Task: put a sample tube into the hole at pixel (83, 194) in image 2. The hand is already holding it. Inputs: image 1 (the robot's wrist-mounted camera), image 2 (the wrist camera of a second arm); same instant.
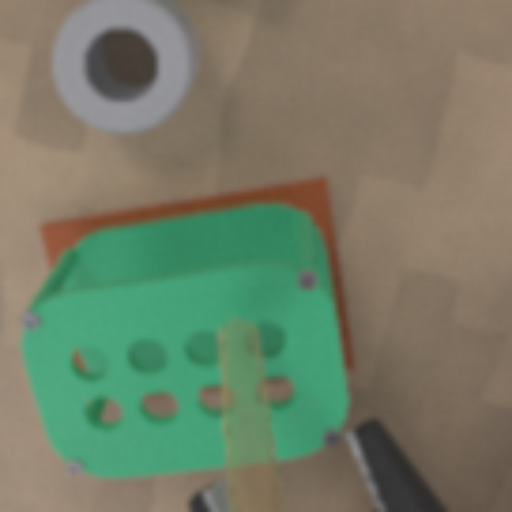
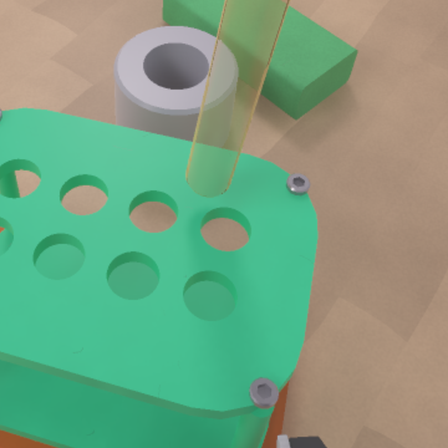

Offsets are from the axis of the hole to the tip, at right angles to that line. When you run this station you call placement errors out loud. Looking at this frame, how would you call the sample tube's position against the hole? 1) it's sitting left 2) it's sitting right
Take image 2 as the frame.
2
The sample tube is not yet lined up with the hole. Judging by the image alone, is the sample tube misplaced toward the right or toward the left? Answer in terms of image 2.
Toward the right
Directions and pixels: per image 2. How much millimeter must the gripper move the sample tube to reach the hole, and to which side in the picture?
25.3 mm to the left
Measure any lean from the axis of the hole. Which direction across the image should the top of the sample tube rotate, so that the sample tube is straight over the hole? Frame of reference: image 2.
Left
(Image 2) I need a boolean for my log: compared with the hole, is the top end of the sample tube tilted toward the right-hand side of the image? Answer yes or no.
yes
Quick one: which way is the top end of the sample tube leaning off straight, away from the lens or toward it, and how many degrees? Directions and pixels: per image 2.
Toward the lens, 4°
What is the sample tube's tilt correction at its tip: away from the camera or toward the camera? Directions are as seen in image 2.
The tip needs 4° toward the camera.
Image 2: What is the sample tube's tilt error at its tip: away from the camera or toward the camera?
The tip is off by 4° away from the camera.
